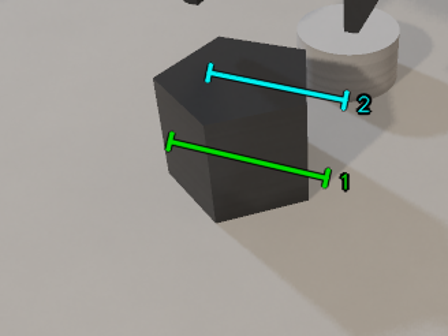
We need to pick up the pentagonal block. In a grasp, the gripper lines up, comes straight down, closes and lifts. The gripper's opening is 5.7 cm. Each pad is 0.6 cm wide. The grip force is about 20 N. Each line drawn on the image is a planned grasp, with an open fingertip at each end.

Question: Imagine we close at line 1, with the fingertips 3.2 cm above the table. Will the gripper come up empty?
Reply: Yes.
